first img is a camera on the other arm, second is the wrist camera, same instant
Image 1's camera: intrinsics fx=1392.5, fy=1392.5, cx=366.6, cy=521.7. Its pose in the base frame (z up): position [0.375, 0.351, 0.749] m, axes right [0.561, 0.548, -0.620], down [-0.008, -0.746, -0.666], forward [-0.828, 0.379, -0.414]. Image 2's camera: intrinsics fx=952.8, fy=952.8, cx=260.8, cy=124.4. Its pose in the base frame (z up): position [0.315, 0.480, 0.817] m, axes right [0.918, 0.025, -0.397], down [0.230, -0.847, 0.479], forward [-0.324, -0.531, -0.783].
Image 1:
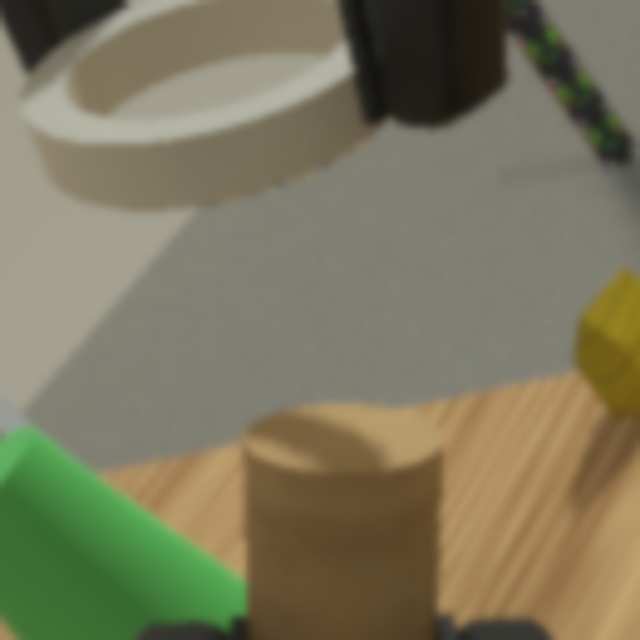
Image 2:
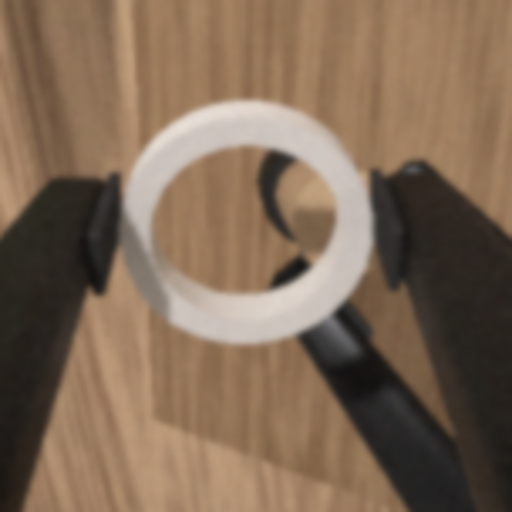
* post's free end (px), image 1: [342, 436]
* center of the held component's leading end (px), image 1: [225, 116]
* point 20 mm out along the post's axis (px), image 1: [343, 173]
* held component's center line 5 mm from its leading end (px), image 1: [208, 55]
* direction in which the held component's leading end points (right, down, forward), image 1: [0.19, 0.74, 0.64]
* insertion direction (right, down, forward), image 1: [-0.01, 0.92, 0.40]
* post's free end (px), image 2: [346, 221]
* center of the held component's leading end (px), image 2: [245, 214]
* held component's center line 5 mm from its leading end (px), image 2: [246, 233]
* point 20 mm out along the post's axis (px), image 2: [363, 236]
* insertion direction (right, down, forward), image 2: [-0.02, 0.01, 1.00]
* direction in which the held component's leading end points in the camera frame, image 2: [-0.05, -0.35, 0.94]
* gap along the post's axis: 22 mm
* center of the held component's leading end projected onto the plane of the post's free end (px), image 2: [244, 201]
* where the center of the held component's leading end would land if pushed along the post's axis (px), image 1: [233, 388]
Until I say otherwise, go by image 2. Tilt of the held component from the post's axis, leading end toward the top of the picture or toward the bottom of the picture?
up
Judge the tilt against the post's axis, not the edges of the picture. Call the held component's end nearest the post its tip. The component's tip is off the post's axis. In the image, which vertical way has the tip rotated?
Up
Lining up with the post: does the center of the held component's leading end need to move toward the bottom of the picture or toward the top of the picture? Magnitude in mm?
down, 3 mm
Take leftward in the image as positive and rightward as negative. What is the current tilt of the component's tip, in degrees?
2°
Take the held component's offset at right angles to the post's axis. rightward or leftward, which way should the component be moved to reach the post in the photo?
rightward
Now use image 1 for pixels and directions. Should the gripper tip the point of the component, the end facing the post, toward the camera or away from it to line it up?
Toward the camera
